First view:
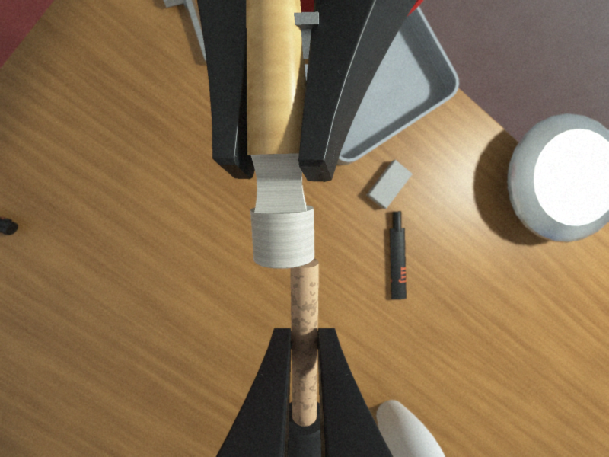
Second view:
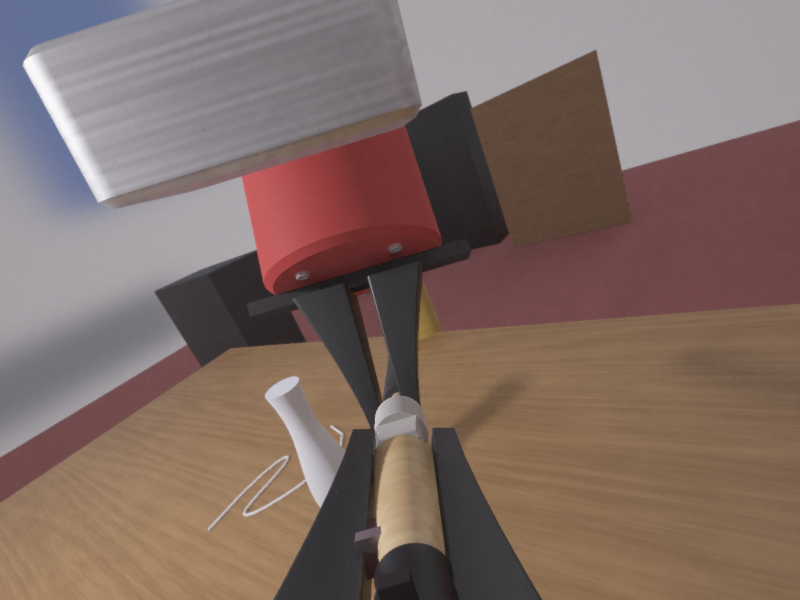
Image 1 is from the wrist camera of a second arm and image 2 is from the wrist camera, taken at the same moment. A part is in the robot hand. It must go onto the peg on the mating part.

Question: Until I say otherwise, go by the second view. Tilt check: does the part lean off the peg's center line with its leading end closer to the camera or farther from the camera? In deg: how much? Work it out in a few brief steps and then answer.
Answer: If it were straight, the part would be seen about 21° from end-on
It's seen about 24° from end-on
Its back end leans 24 - 21 = 3° farther from the camera, so its leading end points closer to the camera
So: closer, 3°
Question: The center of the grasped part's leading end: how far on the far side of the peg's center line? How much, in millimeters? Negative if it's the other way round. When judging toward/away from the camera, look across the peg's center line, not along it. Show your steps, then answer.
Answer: The second view: leading end at (399, 418), peg at (399, 462)
The first view: leading end at (284, 258), peg at (304, 262)
Let g be the gap along the axis, d the offset away from the second view's camera, and s the offset to the right in the second view
s ≈ -0.1 mm
In the second view it looks -11.2 mm out along the axis: 0.45 g + 0.89 d = -11.2
In the first view it looks 0.8 mm out along the axis: 0.92 g + 0.37 d + 0.11 s = 0.8
Solving: g = 7.5 mm, d = -16.4 mm
So: -16.4
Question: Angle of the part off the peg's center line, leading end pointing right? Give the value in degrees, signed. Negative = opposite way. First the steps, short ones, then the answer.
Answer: Leading end at (399, 418)
50 mm back along its center line: (411, 555)
If it were straight, that would be at (398, 541)
The difference has a component of 13.2 px right
At about 6.43 px/mm, that's 13.2 / 6.43 = 2.1 mm
Its back end leans asin(2.1 / 50) = 2° that way, so its leading end points left
So: -2
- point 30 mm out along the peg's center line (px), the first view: (304, 153)
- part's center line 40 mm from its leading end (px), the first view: (276, 67)
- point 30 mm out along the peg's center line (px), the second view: (399, 526)
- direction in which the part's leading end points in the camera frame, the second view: [-0.04, -0.13, 0.99]
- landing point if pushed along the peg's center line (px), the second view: (399, 409)
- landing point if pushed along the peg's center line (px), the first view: (284, 287)
